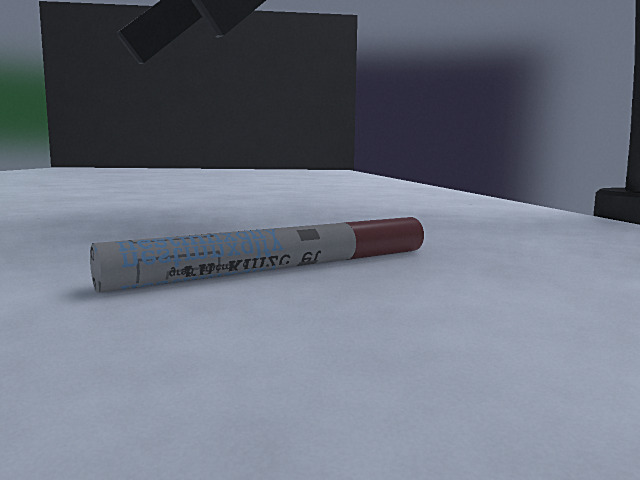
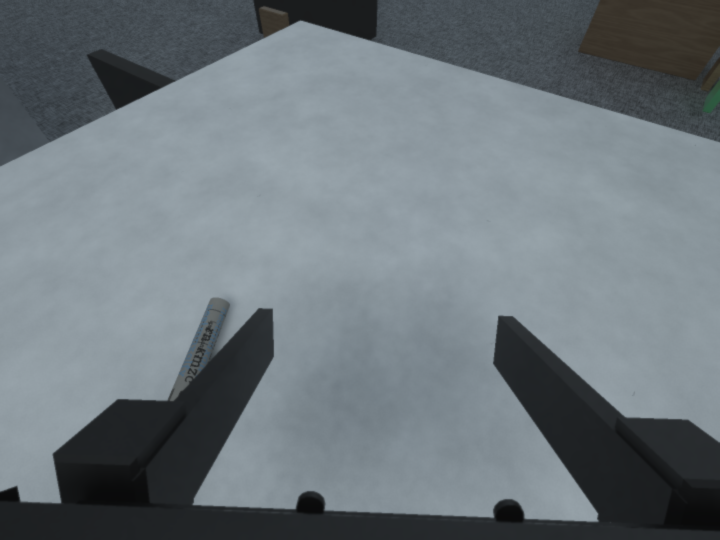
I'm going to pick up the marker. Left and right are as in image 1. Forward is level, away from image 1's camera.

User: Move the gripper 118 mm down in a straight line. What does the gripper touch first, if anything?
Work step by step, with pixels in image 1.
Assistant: Path of the gripper's tip: (161, 35) to (168, 239)
Height above the table: 110 mm to -7 mm
After 103 mm, a finger hits the table at (150, 218).
Answer: The table
